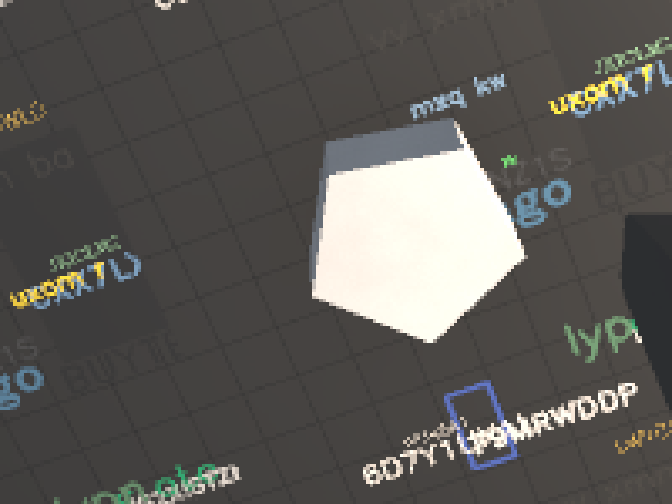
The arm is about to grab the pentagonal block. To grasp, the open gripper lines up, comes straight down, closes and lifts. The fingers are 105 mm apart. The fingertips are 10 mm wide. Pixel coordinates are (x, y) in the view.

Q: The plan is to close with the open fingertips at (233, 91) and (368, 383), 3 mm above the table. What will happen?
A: A finger catches its edge, and pushes it aside.
